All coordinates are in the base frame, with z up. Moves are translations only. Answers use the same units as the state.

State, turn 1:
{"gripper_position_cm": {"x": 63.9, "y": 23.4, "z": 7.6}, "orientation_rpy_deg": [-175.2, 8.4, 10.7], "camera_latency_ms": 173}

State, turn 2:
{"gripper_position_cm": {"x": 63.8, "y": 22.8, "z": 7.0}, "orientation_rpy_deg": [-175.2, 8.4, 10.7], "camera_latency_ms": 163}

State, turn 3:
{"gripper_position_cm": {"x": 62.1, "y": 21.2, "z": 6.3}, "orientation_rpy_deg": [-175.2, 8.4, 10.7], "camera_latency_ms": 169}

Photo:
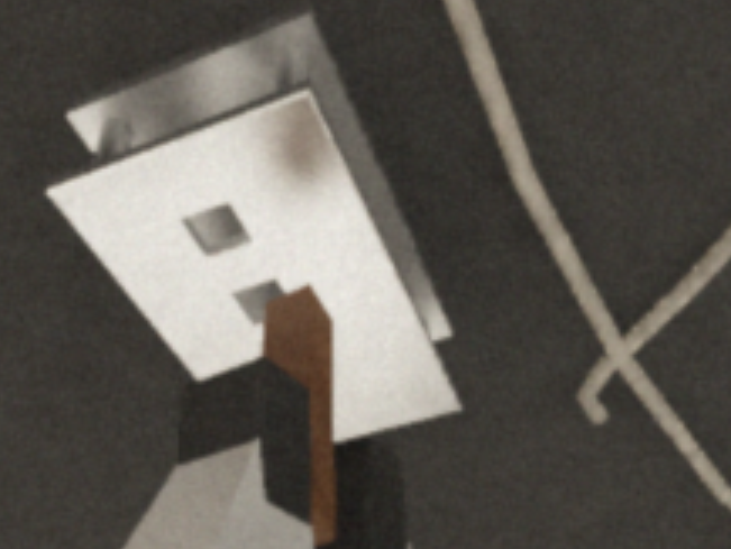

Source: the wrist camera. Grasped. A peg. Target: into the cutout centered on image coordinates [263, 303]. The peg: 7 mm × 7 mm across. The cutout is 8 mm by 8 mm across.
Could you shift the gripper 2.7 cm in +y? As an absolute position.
{"x": 62.1, "y": 23.9, "z": 6.3}
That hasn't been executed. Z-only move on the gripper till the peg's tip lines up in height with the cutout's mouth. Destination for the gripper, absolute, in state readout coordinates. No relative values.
{"x": 62.1, "y": 21.2, "z": 4.9}
